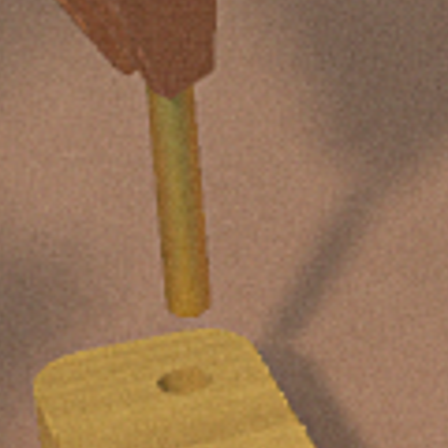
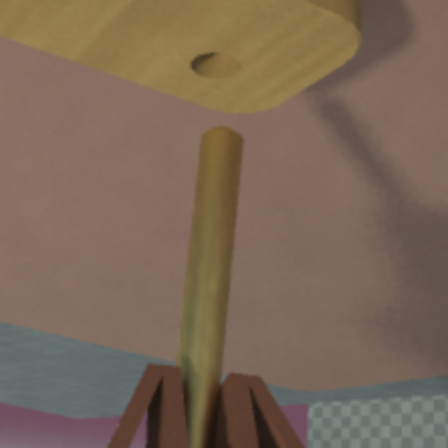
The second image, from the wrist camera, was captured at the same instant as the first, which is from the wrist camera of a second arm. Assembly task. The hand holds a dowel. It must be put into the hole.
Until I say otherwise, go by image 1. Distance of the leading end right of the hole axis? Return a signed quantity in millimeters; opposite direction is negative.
1.4
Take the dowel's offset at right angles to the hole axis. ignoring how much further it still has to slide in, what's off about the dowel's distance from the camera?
it's too far
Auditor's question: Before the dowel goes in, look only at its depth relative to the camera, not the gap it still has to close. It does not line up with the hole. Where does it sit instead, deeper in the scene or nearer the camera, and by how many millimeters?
Deeper in the scene, 3.1 mm
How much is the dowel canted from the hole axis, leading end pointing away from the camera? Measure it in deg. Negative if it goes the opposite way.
2.2
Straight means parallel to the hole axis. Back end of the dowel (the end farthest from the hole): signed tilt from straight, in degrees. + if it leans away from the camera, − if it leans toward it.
-2.2°
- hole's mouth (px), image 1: (184, 380)
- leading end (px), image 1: (189, 310)
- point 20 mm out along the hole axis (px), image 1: (166, 219)
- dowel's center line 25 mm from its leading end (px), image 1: (171, 107)
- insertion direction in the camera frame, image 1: [0.02, 0.88, 0.48]
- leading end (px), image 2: (222, 133)
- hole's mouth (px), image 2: (215, 66)
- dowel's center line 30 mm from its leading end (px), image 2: (196, 385)
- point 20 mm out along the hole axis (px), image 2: (205, 225)
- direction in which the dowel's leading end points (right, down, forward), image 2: [0.12, -0.93, 0.34]
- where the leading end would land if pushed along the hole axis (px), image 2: (226, 80)
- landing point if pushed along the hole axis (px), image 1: (195, 366)
